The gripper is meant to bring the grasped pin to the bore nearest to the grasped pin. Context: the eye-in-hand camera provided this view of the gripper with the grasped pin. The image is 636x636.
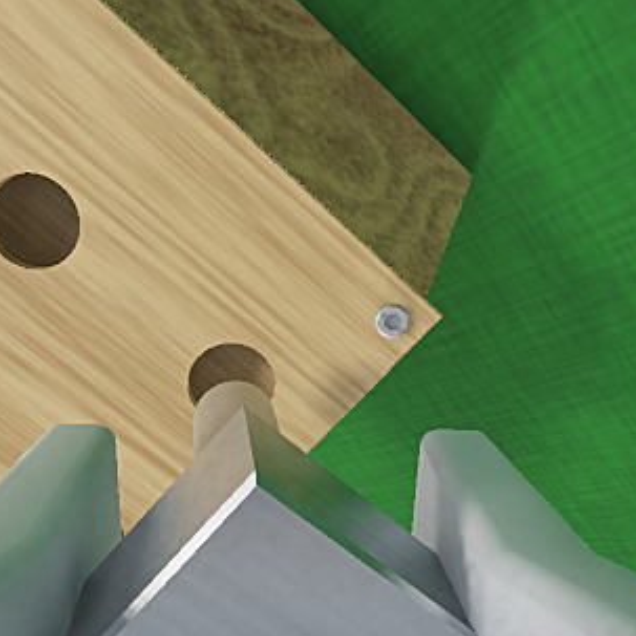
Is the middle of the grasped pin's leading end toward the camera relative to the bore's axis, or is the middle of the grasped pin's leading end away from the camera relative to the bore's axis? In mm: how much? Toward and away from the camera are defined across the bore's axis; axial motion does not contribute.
toward, 0.6 mm
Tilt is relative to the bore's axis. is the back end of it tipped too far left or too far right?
right
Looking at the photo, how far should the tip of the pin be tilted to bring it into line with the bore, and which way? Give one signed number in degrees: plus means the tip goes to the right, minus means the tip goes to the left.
6°
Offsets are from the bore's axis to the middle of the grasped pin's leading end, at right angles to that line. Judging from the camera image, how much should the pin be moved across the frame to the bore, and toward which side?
1.1 mm toward the left
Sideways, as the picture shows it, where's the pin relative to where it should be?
Too far right
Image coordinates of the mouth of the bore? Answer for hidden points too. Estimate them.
x=231, y=385
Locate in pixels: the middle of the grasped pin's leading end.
x=234, y=415
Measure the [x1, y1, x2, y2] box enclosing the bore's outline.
[187, 343, 275, 426]
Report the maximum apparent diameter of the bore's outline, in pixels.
89 px
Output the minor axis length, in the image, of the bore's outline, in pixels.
83 px
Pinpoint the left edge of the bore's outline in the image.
x=187, y=378
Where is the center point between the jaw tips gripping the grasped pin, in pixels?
x=267, y=512
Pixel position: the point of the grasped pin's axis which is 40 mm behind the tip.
x=263, y=623
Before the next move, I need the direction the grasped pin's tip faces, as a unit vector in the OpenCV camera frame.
[-0.12, -0.31, 0.94]
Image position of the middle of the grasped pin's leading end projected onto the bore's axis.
x=225, y=418
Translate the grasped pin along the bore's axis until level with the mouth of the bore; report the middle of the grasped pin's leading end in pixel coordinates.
x=239, y=383
